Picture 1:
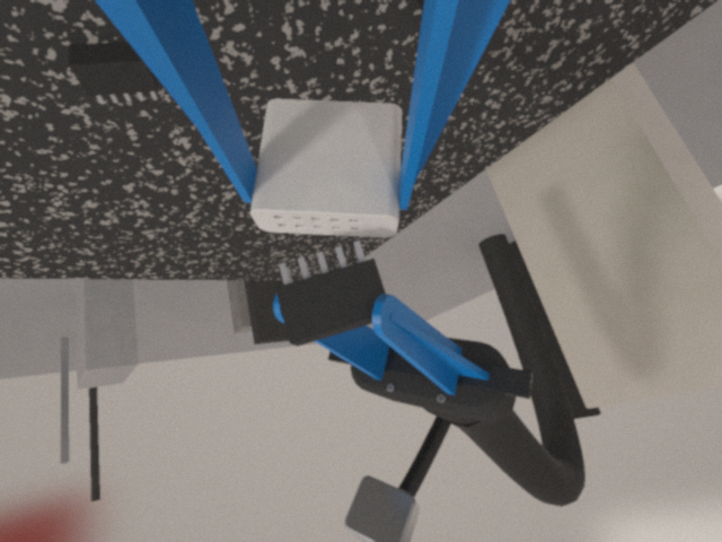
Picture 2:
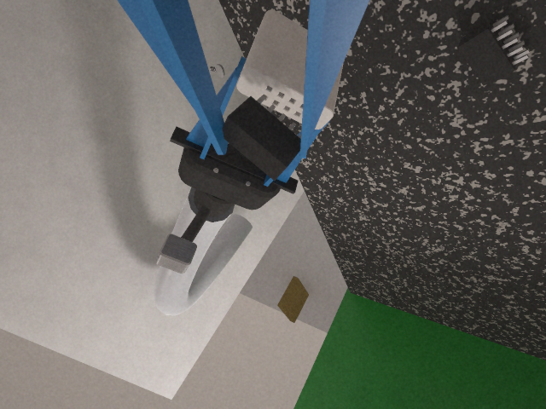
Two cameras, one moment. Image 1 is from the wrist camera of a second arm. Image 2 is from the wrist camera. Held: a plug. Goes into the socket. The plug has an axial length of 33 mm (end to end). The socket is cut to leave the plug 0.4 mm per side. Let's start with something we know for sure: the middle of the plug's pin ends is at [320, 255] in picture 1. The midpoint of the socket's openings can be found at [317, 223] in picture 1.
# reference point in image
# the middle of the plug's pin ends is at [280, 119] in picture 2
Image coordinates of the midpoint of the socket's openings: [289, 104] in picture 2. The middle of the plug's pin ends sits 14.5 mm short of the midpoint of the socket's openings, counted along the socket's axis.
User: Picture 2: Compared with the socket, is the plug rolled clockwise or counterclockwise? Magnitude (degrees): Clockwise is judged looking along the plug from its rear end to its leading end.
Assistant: 1 degree counterclockwise

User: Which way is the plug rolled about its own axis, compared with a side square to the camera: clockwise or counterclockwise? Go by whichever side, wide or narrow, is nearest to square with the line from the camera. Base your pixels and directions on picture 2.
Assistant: Counterclockwise

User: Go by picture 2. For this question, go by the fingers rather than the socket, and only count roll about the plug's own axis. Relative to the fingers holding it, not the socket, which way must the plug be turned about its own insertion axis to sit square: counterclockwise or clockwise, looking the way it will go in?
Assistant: Counterclockwise

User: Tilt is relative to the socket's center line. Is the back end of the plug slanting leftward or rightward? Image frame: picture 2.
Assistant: It slants leftward.

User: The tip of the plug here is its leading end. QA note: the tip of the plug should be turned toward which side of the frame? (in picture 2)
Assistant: Left

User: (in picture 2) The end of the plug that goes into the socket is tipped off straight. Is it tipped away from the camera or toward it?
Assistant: away

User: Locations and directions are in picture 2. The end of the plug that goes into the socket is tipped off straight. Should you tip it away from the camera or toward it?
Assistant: toward

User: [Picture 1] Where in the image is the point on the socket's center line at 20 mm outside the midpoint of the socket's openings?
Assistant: [313, 267]

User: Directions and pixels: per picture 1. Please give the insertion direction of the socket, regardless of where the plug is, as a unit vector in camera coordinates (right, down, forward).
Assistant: [0.06, -0.95, 0.31]

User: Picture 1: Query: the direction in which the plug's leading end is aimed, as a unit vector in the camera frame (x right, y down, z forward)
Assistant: [-0.29, -0.93, 0.24]

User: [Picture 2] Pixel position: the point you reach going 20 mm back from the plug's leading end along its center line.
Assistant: [264, 137]

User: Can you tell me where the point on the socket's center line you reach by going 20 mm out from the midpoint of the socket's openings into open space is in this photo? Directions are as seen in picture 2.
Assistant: [282, 129]

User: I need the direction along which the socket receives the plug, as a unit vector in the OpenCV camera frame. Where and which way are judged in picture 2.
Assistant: [0.23, -0.87, 0.43]

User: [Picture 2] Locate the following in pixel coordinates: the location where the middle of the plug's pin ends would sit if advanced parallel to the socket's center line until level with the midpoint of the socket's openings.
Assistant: [286, 102]

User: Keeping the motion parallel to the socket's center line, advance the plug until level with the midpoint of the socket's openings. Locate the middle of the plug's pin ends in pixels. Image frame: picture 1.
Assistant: [323, 224]

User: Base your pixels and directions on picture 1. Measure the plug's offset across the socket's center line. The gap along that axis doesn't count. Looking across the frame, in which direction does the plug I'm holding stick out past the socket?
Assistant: To the right.

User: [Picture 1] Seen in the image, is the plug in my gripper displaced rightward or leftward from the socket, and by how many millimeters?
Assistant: Rightward, 2.8 mm
